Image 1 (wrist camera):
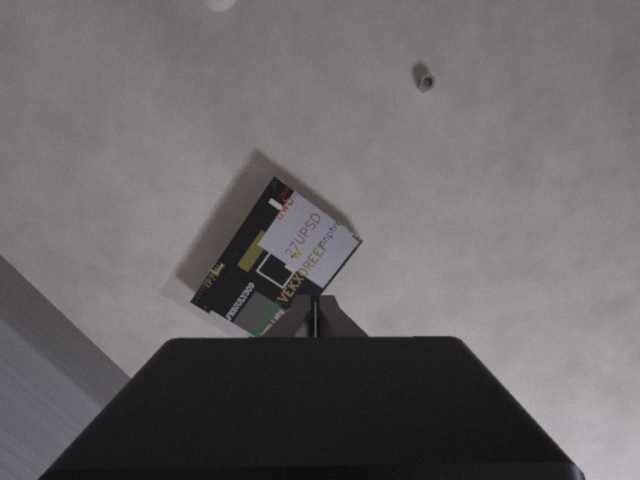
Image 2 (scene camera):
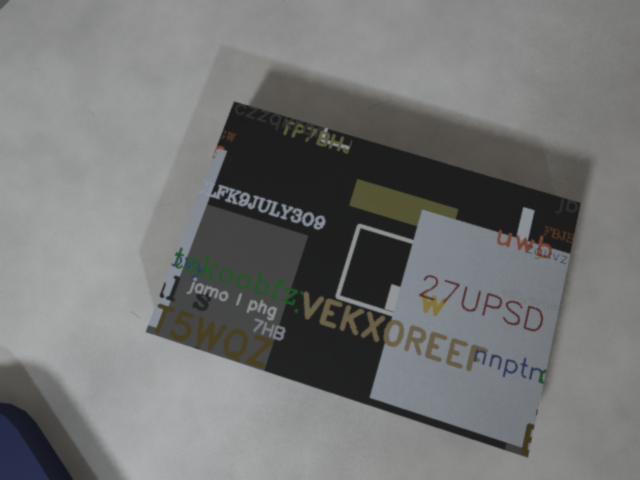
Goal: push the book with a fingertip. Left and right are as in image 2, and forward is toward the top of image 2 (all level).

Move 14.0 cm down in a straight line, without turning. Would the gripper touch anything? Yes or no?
No
